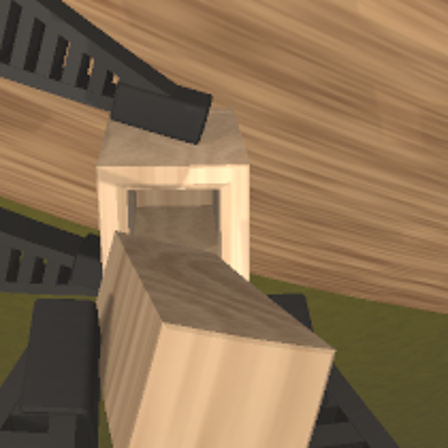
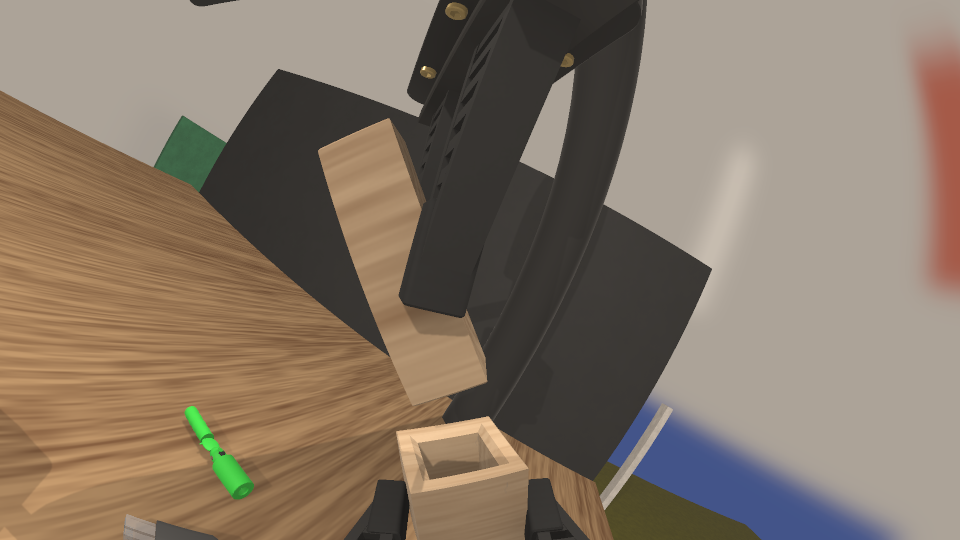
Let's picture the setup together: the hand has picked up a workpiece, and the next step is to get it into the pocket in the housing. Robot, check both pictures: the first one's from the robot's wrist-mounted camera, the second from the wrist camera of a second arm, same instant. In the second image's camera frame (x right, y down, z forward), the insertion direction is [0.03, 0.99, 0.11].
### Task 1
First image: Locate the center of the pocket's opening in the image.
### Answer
(175, 234)

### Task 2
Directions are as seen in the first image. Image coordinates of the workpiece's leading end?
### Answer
(152, 289)

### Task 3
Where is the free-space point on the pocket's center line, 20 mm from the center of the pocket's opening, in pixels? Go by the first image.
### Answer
(176, 280)

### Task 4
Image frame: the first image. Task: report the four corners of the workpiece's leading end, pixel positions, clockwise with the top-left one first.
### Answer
(116, 232), (210, 254), (187, 342), (93, 322)

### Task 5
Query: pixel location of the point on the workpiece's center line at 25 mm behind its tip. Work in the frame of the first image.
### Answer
(173, 325)

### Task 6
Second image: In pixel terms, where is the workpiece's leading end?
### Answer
(452, 381)

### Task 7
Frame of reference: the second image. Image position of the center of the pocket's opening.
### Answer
(455, 449)

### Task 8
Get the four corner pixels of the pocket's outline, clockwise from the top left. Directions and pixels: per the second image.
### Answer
(416, 437), (477, 427), (499, 460), (429, 475)

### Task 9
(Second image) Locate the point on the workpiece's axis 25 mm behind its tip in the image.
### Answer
(414, 289)

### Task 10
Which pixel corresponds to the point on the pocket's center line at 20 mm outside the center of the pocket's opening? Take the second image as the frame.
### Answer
(451, 388)

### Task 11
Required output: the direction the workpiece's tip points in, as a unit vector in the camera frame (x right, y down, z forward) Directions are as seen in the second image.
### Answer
[0.35, 0.94, 0.06]

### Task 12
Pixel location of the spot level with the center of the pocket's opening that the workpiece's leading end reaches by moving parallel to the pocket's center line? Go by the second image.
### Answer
(458, 457)

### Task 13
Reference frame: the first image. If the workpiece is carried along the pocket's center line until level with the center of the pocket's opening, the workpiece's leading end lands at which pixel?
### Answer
(154, 233)

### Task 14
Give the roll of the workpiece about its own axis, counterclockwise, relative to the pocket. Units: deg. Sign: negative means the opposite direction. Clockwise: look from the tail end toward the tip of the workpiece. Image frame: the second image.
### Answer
-17

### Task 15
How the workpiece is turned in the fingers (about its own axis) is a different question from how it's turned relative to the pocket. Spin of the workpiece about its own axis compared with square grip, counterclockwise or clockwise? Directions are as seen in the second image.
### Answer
clockwise

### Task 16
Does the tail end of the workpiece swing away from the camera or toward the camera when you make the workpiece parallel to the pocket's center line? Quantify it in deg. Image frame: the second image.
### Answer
toward, 5 degrees

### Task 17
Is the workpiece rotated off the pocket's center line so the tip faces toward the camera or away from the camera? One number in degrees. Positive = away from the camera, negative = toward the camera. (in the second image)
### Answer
-5

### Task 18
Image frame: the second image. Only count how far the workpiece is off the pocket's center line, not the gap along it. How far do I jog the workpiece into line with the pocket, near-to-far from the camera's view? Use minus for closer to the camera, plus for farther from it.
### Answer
+4.3 mm

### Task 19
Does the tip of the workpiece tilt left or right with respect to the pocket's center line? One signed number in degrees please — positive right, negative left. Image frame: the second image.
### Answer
18

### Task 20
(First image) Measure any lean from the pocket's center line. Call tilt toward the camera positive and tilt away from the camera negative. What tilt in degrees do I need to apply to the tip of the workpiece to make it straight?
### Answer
+17°

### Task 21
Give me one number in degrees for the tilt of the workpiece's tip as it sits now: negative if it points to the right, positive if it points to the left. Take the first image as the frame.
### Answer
+8°

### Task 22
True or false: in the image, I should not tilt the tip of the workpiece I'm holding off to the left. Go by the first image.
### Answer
True
